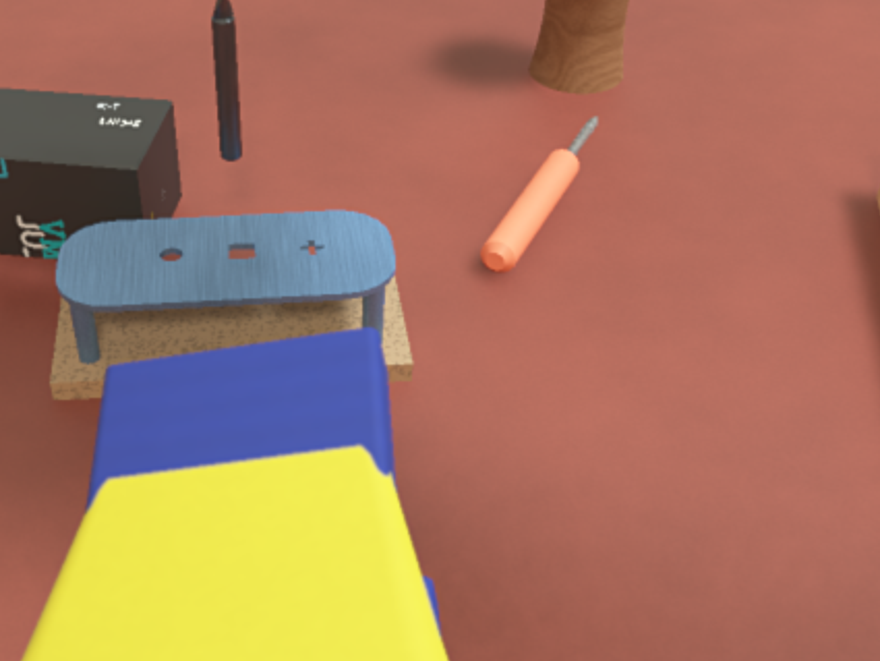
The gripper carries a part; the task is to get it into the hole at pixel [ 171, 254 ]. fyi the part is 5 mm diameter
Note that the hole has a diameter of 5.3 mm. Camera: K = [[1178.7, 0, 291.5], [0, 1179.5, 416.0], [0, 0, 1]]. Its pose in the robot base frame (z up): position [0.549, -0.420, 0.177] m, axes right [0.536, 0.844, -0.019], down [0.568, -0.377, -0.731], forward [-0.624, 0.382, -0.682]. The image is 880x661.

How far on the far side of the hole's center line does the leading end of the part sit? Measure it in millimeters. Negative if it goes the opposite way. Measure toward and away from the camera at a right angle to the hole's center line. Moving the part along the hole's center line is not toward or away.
15.3
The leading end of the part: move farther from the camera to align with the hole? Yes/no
no
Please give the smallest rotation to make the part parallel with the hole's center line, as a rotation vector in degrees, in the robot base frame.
[0, 0, 0]
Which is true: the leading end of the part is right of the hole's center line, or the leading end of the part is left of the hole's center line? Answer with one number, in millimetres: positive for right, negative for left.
15.3
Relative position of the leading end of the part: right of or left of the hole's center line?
right
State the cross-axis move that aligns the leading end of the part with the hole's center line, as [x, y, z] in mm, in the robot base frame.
[6.8, -20.5, 0.0]
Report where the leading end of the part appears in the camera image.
[231, 157]
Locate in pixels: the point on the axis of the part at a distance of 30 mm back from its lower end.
[223, 30]
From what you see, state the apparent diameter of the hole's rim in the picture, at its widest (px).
23 px
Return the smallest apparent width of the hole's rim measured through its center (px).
13 px
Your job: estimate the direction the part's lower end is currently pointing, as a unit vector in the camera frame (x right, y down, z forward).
[0.02, 0.73, 0.68]
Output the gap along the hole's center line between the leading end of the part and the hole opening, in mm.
14.7 mm
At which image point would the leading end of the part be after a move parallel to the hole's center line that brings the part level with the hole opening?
[234, 212]
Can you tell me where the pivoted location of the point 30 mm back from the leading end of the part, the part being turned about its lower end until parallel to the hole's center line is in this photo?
[223, 30]
